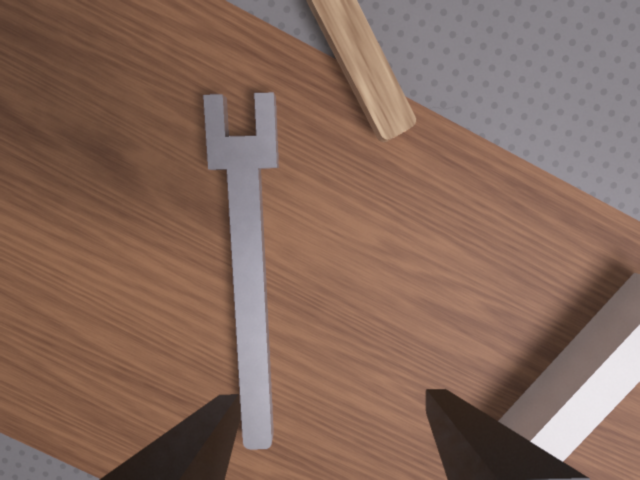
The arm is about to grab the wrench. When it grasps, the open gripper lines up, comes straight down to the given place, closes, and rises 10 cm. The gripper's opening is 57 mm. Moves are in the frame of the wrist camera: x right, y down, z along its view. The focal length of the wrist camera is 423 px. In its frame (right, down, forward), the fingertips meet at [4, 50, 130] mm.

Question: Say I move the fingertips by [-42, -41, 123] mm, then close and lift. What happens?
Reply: It's held firmly, and lifts cleanly.
